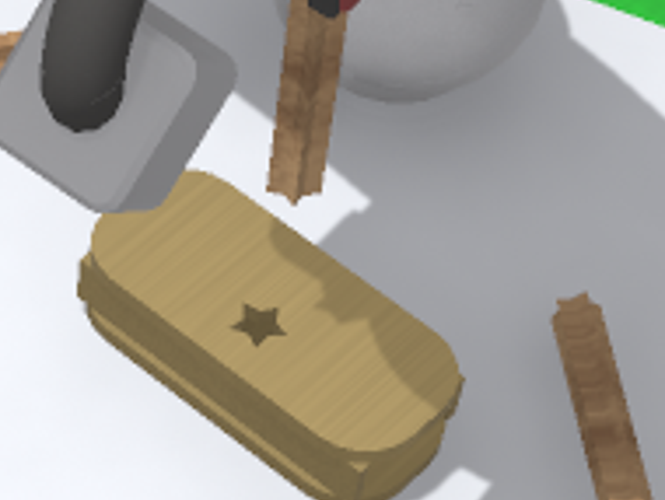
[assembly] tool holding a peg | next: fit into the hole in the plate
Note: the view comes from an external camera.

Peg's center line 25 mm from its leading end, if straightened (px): (306, 111)
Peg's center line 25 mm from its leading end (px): (304, 109)
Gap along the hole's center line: 0.0448 m
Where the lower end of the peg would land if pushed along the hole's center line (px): (270, 312)
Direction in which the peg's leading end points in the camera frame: [0.04, 0.56, 0.83]

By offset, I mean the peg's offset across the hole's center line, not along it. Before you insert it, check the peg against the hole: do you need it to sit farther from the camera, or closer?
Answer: Closer

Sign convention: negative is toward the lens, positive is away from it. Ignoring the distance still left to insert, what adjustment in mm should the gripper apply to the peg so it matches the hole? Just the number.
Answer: -3.9

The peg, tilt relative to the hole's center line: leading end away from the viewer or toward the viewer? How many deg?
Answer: 1° toward

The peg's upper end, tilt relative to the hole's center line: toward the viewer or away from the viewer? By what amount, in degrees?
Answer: 1° away

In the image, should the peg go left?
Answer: Yes
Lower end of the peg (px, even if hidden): (293, 188)
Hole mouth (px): (259, 324)
